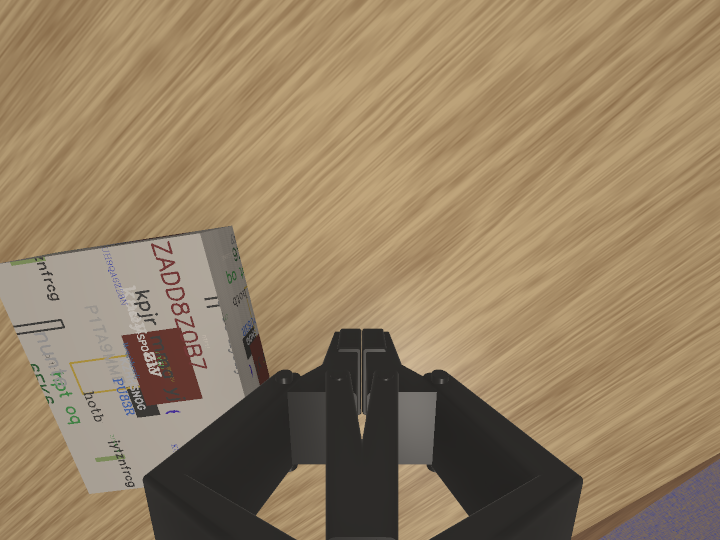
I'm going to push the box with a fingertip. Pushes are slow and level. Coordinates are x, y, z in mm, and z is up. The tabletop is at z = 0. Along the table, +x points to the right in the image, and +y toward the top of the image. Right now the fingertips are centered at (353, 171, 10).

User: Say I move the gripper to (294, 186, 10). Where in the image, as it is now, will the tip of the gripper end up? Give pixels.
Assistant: (207, 323)

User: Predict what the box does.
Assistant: It slides, and turns counterclockwise by about 5° (seen from above).

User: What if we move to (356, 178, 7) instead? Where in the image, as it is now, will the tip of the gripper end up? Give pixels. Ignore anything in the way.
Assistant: (369, 340)
